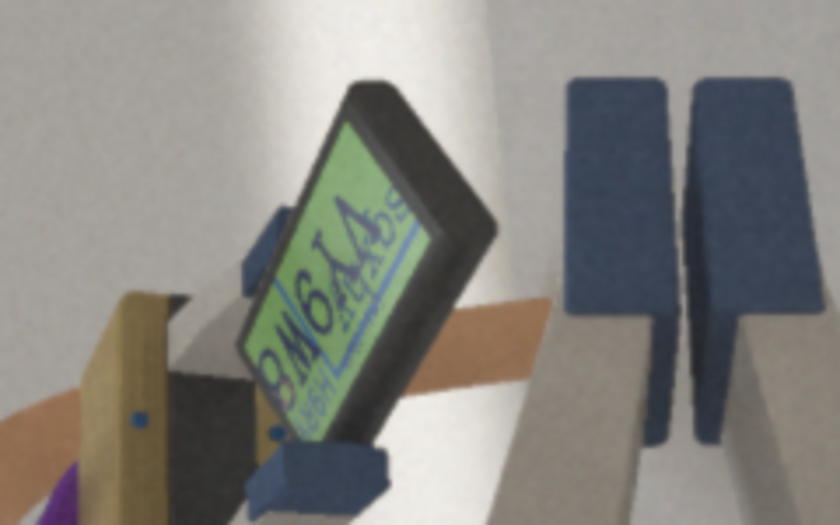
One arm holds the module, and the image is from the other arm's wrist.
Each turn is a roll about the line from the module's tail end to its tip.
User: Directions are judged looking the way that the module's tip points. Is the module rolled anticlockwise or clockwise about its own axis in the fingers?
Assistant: clockwise
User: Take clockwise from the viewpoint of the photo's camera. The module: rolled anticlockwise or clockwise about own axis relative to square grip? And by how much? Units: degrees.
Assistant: anticlockwise, 24.6 degrees
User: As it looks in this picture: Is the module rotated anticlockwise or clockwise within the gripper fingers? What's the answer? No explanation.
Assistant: anticlockwise
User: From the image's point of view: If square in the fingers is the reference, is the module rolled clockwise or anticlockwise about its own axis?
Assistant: anticlockwise
